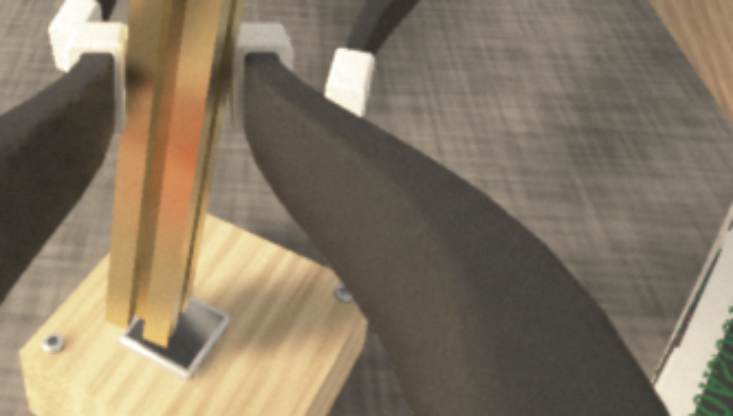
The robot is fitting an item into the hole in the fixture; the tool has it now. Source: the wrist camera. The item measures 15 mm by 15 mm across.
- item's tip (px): [148, 307]
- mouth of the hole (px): [175, 326]
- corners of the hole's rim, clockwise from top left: [165, 286], [225, 316], [187, 369], [125, 335]
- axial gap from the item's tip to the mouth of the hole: 7.6 mm
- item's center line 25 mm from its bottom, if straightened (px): [146, 230]
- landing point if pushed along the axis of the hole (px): [149, 328]
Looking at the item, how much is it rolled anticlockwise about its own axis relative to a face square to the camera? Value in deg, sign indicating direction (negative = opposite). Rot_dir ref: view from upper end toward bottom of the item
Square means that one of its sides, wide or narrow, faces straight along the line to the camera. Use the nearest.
-18
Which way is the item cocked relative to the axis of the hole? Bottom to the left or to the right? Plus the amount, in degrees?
6° left
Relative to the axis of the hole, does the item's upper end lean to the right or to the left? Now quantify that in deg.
6° right
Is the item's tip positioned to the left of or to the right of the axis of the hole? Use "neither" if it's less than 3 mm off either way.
left
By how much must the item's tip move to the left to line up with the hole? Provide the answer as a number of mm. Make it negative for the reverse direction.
-6.1
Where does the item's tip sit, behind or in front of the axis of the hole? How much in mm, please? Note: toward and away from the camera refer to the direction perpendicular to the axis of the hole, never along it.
0.6 mm in front
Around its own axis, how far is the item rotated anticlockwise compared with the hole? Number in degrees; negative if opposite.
10
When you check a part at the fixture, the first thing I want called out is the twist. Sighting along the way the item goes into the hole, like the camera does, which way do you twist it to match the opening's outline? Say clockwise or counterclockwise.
clockwise
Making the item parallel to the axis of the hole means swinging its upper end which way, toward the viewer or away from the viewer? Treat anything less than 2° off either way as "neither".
away
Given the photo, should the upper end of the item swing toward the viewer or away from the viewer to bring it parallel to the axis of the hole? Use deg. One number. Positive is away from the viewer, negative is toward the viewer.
4
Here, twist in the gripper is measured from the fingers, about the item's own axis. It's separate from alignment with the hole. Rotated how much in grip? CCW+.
-23°
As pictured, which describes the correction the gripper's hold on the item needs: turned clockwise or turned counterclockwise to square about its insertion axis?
It needs to be turned counterclockwise.
